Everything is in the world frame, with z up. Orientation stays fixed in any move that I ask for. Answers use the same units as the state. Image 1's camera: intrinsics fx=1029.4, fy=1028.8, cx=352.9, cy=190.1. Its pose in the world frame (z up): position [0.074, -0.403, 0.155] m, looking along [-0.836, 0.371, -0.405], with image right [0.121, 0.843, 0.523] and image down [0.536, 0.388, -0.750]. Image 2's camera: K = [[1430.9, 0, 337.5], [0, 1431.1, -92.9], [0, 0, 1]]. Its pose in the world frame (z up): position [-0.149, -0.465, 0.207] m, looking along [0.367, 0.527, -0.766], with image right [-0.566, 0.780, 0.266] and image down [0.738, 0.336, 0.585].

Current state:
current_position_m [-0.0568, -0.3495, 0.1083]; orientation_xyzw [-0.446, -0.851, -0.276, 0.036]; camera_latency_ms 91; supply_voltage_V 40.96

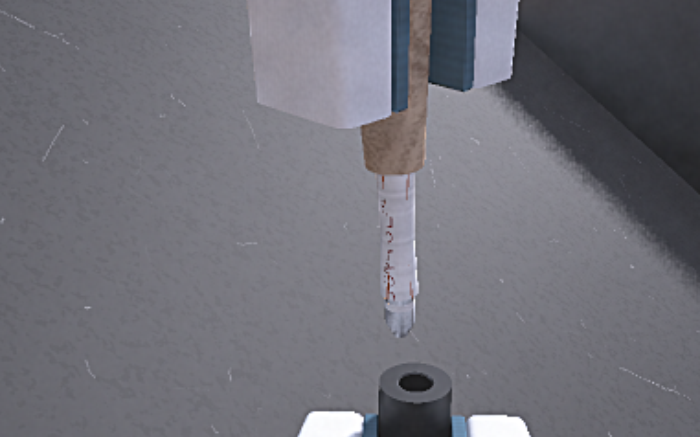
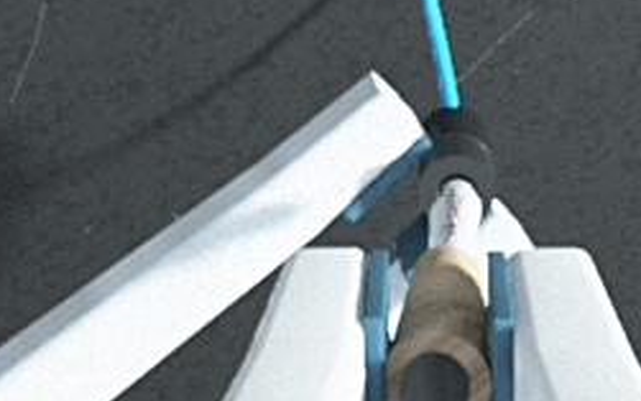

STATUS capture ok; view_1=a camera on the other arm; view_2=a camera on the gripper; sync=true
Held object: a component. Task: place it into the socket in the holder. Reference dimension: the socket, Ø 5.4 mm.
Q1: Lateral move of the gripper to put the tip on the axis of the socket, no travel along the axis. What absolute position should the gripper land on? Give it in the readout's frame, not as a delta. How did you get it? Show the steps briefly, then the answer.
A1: Now at [-0.0568, -0.3495, 0.1083]
Move by [0.0028, 0.0015, 0.0015]
x: -0.0568 + 0.0028 = -0.0540
y: -0.3495 + 0.0015 = -0.3480
z: 0.1083 + 0.0015 = 0.1098
Answer: [-0.0540, -0.3480, 0.1098]
